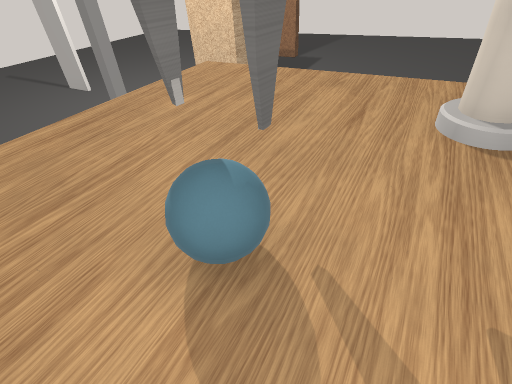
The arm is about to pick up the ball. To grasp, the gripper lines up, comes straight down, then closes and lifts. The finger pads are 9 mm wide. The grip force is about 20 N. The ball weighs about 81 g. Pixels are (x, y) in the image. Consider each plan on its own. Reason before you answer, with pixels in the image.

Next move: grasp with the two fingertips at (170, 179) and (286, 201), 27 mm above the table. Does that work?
Way in: clear.
The fingers overlap it by 28 mm from their tips.
They meet a corner or a slope.
That's too steep for friction to hold.
Answer: No.

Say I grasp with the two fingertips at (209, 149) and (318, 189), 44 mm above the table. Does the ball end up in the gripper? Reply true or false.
Way in: clear.
Between the pads: nothing. They close 4 mm to the side of it.
Answer: false
